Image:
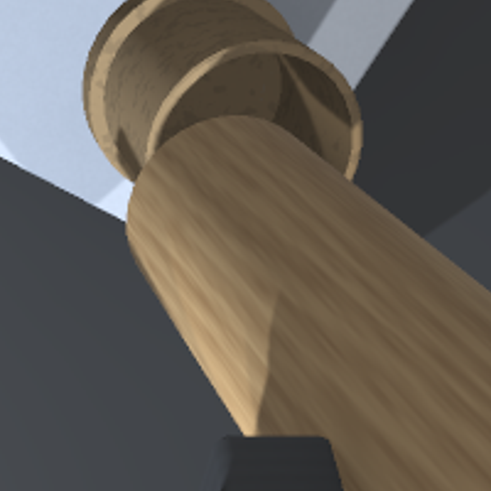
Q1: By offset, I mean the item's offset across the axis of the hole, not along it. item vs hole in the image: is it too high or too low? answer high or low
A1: low

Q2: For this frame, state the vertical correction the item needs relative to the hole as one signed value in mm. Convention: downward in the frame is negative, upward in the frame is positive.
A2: +5.0 mm

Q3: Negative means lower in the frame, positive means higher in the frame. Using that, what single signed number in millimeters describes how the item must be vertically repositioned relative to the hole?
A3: +5.0 mm

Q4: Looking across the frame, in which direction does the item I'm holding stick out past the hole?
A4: To the left.

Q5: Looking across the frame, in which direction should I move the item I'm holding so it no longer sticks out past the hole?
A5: To the right.

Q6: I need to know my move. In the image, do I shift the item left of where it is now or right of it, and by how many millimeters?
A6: Right of it, 5.2 mm
